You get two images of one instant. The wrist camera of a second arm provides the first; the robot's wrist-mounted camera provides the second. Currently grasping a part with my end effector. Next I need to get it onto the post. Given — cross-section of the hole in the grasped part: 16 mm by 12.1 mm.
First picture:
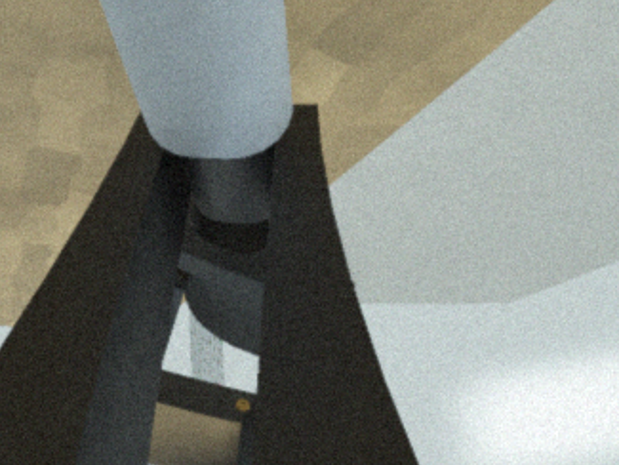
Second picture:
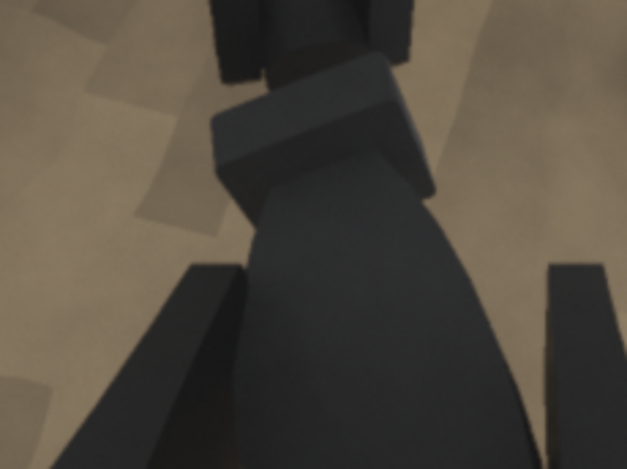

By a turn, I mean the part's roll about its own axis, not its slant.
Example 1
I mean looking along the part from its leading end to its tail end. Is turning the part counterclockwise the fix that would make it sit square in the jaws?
Yes
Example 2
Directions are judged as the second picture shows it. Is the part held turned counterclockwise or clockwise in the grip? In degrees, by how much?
12° counterclockwise
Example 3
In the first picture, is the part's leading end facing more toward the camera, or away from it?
Toward
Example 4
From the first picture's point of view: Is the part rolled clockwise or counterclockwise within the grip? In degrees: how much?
12° clockwise
